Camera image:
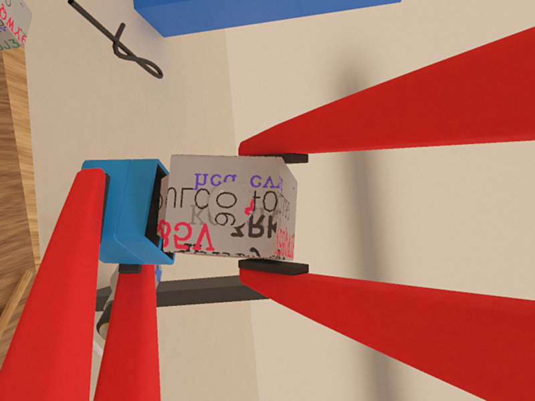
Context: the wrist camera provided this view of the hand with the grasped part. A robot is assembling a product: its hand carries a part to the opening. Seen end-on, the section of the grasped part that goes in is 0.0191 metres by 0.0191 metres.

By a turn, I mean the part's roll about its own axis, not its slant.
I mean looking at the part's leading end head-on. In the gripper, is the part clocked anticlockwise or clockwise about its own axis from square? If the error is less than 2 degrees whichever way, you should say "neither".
Anticlockwise

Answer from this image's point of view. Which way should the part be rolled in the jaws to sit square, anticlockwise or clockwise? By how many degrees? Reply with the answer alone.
Anticlockwise, 9 degrees
